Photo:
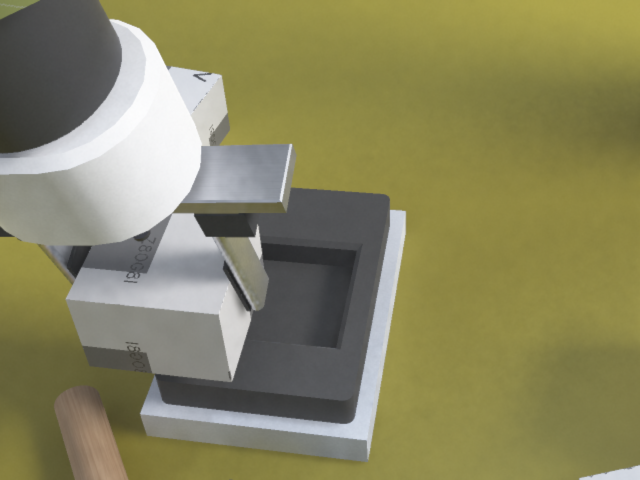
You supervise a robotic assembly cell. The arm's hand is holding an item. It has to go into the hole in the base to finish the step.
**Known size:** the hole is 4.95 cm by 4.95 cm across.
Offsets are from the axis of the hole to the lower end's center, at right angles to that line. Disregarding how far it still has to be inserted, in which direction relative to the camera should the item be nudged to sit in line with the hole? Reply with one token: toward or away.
away
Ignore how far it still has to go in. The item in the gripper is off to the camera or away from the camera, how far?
To the camera, 22.4 mm.
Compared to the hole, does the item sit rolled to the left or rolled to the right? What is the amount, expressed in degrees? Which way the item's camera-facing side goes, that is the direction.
0 degrees
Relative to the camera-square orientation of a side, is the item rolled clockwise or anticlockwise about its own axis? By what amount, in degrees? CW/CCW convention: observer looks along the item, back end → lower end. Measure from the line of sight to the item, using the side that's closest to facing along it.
Clockwise, 26 degrees
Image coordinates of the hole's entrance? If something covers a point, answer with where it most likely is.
x=281, y=287
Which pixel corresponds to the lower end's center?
x=180, y=318
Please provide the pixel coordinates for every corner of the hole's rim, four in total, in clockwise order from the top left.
x=233, y=236, x=356, y=246, x=335, y=344, x=200, y=331
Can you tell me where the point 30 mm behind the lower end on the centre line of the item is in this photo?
x=165, y=256
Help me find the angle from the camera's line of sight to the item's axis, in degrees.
43 degrees
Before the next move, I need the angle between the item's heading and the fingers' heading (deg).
16 degrees
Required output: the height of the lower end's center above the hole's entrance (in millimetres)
18.0 mm
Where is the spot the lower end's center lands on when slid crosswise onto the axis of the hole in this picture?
x=277, y=253
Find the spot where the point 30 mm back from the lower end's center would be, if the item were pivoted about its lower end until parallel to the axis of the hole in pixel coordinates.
x=165, y=256
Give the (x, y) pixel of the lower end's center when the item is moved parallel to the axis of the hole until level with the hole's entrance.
x=189, y=352
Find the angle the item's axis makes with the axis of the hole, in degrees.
0 degrees
